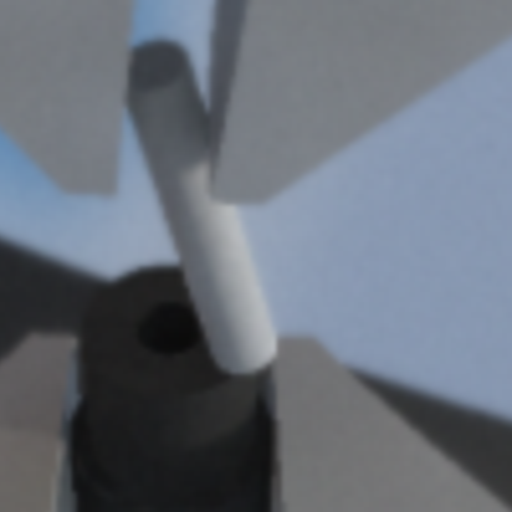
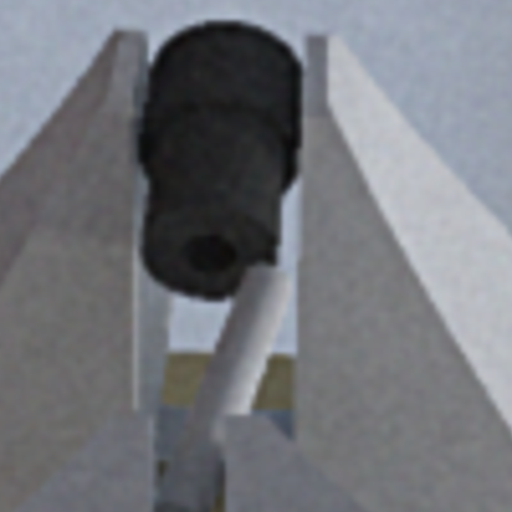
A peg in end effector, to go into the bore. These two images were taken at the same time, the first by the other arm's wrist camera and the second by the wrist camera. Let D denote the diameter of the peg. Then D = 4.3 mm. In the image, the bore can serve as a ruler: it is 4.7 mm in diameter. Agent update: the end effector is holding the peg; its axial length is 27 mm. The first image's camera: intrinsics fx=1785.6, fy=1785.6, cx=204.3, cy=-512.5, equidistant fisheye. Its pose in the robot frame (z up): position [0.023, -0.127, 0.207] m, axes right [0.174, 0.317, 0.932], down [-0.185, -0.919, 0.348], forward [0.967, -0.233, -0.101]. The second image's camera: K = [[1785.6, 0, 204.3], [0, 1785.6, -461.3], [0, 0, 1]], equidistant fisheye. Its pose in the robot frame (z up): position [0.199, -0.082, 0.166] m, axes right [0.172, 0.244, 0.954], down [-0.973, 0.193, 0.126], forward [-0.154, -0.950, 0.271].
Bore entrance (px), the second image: [209, 254]

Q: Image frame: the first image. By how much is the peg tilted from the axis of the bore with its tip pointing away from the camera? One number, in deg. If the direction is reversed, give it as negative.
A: 0
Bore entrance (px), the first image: [169, 328]
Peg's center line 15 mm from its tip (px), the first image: [196, 201]

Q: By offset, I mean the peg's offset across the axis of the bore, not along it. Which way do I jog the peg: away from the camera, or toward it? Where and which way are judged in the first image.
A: away

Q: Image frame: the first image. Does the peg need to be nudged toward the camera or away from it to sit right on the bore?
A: Away from it
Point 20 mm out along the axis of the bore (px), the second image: [190, 433]
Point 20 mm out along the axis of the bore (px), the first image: [164, 123]
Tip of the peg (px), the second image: [268, 282]
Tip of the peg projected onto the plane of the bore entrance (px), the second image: [268, 275]
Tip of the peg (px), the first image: [244, 347]
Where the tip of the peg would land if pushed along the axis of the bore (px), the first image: [244, 355]

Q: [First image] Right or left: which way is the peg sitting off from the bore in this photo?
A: right
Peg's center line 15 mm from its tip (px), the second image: [219, 409]

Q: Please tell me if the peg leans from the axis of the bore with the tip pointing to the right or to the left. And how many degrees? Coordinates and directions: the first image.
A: Right, 12°

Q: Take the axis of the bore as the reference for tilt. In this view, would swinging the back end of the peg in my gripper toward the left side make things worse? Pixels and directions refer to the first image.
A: Yes

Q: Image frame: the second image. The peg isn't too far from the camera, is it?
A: Yes, it is.

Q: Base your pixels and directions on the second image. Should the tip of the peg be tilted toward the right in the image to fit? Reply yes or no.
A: no

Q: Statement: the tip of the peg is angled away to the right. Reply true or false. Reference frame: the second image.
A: true
